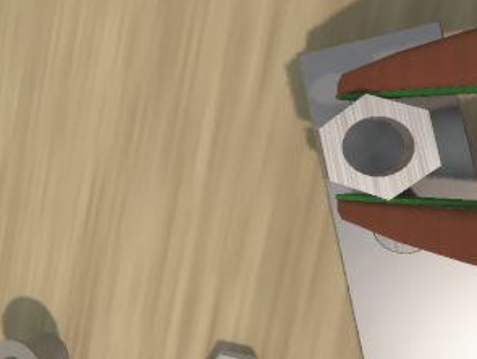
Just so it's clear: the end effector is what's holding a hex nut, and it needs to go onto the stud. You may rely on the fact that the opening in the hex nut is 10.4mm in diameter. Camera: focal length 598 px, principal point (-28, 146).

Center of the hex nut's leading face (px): (370, 146)
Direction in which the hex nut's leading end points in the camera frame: [0.45, 0.00, 0.89]

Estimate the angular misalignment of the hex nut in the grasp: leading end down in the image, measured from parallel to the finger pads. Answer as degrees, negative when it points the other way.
0
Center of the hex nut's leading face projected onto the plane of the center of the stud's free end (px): (372, 146)
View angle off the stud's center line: 6°

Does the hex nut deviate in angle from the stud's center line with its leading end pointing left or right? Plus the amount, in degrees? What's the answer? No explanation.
10° left

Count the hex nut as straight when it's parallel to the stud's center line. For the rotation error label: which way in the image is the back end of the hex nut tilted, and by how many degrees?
Right, 10°
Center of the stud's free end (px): (402, 228)

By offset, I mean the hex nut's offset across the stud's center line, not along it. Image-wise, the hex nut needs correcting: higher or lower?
Lower

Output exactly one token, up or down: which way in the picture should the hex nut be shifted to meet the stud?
down
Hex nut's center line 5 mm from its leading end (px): (374, 146)
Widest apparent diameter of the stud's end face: 63 px
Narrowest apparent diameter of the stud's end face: 50 px
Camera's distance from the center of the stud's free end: 14.0 cm

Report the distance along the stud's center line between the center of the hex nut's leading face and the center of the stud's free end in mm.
Hard to tell when looking along the axis: probably 0 to 10 mm. A look from the side would settle it.
